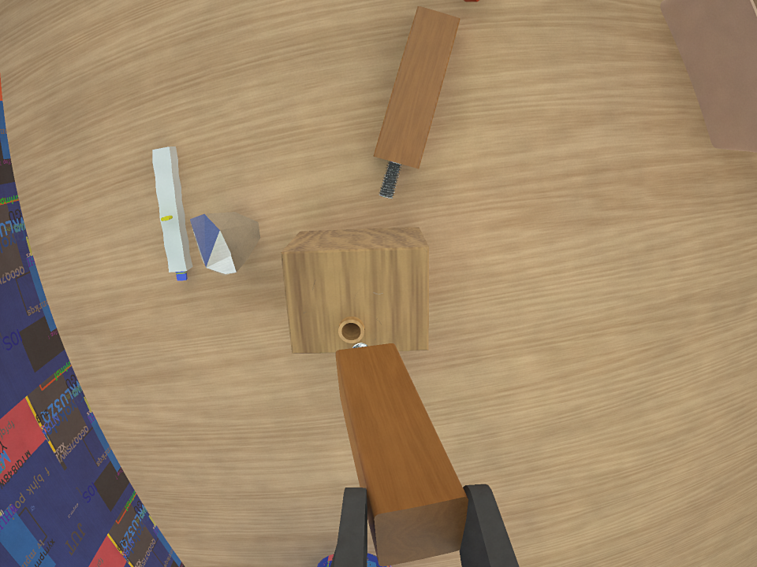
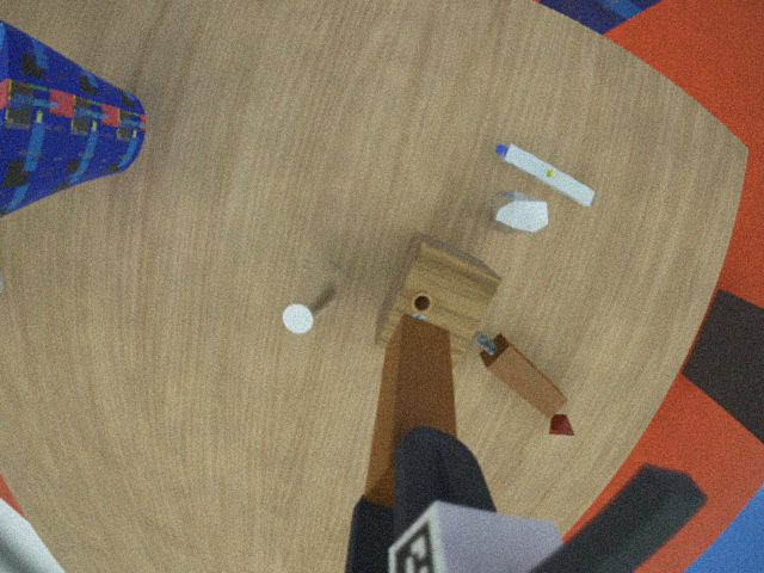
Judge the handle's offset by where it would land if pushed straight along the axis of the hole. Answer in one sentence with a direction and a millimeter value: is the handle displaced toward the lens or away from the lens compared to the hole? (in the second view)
It is displaced 2 mm away from the lens.
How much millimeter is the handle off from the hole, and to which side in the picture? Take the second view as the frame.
4 mm to the left
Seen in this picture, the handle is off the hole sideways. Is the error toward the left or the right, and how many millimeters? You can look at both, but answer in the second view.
Toward the left, 4 mm
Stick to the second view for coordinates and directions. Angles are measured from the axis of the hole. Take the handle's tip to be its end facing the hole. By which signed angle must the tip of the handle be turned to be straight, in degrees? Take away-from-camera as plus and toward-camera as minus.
+8°
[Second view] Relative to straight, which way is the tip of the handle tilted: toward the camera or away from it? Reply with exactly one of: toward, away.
toward
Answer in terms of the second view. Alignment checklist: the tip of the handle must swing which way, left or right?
left
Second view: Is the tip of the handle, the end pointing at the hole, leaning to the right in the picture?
Yes
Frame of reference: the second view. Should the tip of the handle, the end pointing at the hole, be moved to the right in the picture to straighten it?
No
